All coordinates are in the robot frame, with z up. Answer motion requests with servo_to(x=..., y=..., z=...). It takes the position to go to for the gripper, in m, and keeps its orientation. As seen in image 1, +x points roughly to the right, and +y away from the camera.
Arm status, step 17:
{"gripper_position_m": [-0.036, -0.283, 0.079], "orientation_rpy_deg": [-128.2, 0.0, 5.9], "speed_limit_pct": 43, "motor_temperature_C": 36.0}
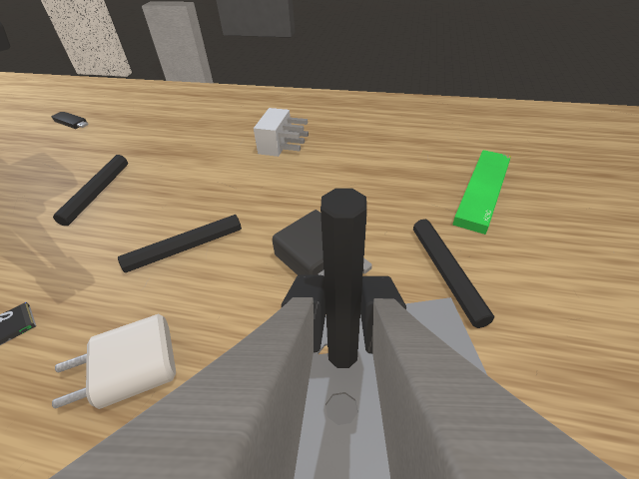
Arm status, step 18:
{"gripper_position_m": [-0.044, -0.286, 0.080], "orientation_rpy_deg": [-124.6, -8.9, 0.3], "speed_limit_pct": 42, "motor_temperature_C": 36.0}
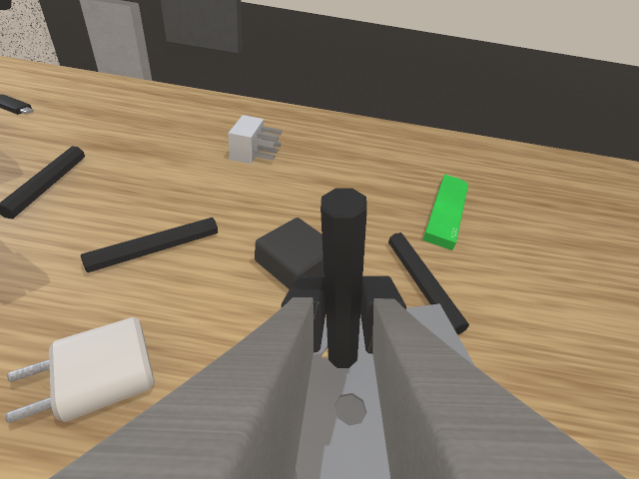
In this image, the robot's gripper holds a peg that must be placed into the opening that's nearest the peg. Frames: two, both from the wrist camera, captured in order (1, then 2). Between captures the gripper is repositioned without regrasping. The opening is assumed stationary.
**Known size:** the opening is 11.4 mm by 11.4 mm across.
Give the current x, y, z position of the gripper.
[-0.044, -0.286, 0.080]
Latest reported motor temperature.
36.0 C
